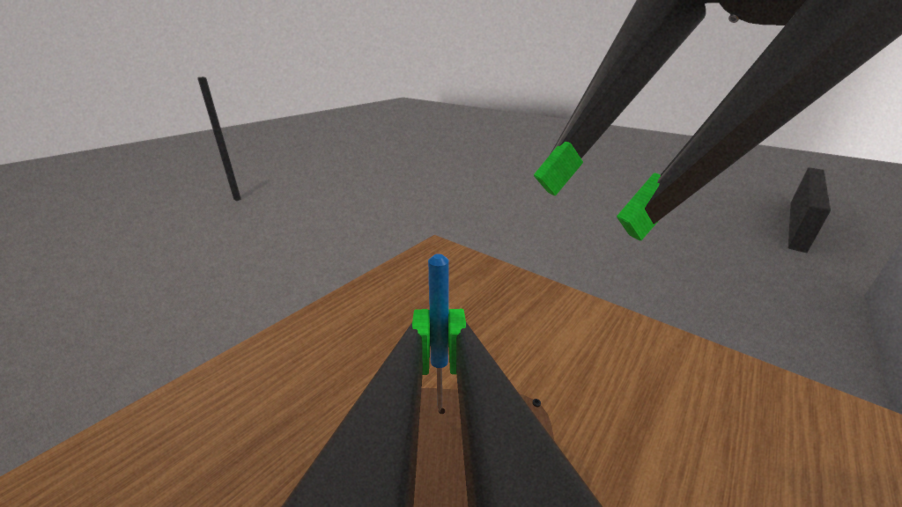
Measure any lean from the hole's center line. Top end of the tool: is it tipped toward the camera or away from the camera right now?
away
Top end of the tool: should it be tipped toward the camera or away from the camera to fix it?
toward
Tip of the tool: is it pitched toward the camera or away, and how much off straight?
Toward, 2°
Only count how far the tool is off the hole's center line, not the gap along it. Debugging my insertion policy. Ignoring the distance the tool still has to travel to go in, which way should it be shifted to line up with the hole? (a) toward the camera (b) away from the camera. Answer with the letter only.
b
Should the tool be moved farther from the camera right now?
Yes
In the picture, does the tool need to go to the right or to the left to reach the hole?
It needs to go to the right.
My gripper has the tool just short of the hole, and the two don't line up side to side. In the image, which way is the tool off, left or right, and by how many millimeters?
Left, 1.0 mm
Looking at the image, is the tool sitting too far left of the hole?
Yes
